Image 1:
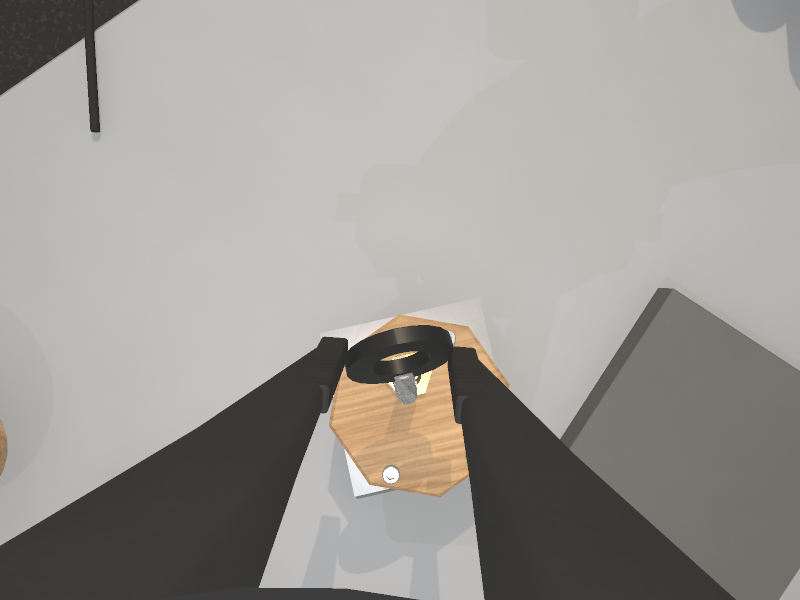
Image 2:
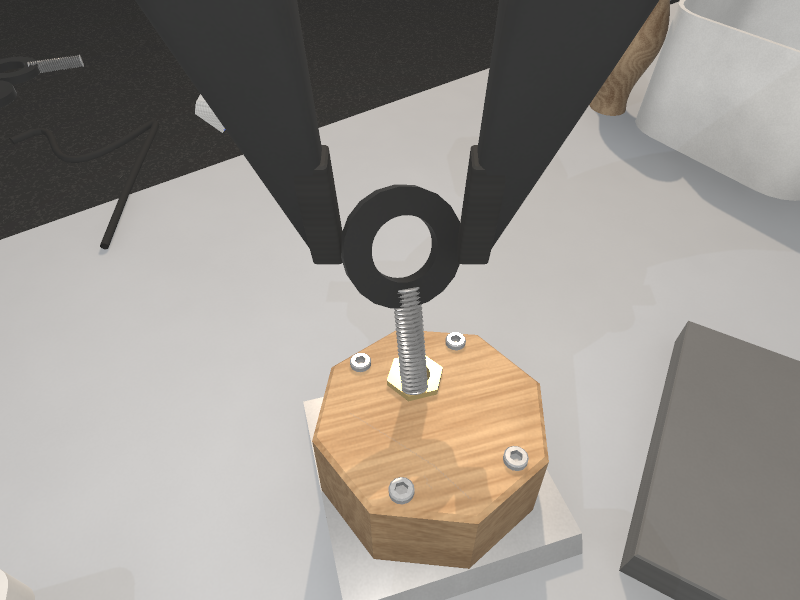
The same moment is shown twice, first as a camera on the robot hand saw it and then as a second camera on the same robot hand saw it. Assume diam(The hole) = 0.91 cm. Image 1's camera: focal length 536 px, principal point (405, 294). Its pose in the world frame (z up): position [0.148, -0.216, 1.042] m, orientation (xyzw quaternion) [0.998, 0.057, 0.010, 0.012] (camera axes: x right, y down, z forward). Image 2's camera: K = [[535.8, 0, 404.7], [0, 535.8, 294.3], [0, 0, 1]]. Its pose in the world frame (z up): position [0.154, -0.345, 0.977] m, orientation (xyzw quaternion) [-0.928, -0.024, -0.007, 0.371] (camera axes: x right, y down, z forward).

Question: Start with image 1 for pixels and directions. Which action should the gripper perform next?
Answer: Swing the held bolt's tail end 3° to the right and 22° toward the bottom of the picture, pivoting on its tip. Shift the held bolt 0.7 mm to the right and 6.8 mm toward the top of the picture. Then slide it straight in.
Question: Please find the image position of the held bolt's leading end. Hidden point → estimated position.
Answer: (407, 394)
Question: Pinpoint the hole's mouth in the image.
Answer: (409, 375)
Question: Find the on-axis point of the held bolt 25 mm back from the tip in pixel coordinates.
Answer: (403, 373)
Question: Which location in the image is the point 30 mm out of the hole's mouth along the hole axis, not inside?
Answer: (409, 383)
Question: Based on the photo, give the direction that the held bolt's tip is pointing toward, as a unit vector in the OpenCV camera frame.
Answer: [0.06, 0.43, 0.90]
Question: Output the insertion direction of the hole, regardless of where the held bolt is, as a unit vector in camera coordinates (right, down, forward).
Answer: [0.00, 0.06, 1.00]
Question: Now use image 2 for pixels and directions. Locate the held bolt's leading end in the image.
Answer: (414, 388)
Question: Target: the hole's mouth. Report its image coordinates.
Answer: (415, 373)
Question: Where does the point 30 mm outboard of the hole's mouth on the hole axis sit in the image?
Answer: (416, 300)
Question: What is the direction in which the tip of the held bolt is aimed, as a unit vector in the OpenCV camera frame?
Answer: [0.08, 0.94, 0.34]
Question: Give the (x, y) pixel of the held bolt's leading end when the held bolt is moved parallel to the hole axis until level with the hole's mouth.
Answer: (414, 391)
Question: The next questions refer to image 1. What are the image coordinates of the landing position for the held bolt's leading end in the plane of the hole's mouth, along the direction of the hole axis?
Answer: (407, 393)
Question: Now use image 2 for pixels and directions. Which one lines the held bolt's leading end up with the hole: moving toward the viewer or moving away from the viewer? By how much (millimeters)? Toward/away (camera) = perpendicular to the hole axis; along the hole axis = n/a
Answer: away, 6.8 mm
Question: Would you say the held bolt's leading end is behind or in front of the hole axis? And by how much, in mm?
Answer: in front, 6.8 mm
